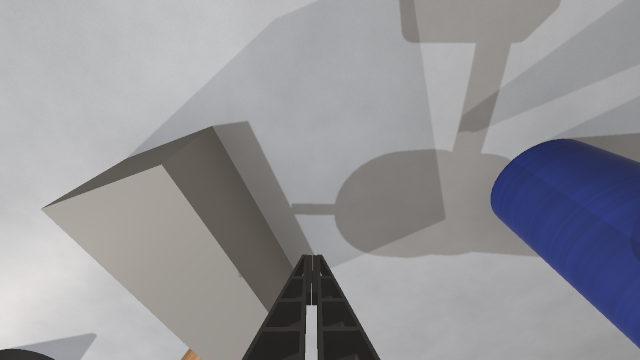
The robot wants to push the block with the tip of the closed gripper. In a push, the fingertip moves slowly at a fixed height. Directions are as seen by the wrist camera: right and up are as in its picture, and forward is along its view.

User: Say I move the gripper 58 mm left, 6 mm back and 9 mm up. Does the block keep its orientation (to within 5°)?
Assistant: No
